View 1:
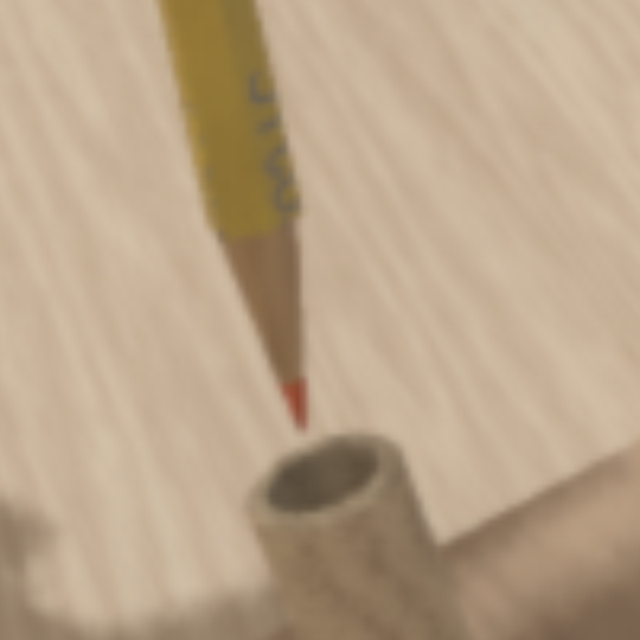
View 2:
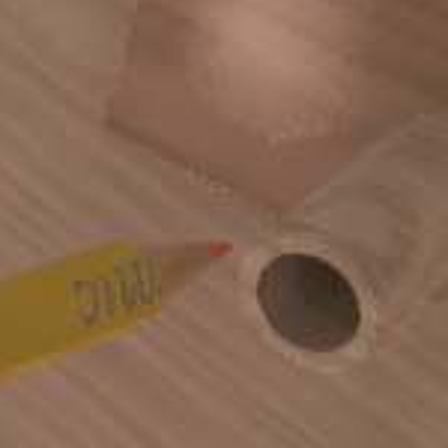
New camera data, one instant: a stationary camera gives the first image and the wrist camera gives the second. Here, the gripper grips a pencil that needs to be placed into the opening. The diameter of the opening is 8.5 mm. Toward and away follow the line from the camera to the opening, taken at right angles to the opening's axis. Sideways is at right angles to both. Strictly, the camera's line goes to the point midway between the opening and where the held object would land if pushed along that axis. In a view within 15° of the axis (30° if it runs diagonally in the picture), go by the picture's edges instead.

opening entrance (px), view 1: [323, 478]
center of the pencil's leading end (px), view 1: [302, 429]
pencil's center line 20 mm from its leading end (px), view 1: [245, 173]
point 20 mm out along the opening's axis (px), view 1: [232, 243]
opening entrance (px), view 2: [308, 302]
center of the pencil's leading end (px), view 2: [228, 245]
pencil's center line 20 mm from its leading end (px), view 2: [98, 293]
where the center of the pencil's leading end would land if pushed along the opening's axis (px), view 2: [229, 244]
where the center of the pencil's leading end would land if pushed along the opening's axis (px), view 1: [303, 432]

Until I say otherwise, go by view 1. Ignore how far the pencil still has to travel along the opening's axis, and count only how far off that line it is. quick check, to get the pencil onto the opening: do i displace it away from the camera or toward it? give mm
toward the camera, 7 mm

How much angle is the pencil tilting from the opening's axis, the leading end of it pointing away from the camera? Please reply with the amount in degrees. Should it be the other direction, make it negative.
-8

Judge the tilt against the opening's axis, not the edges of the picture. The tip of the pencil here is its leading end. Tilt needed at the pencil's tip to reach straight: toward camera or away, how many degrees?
Away, 8°

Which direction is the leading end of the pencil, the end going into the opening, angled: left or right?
left

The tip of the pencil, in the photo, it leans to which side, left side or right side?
left
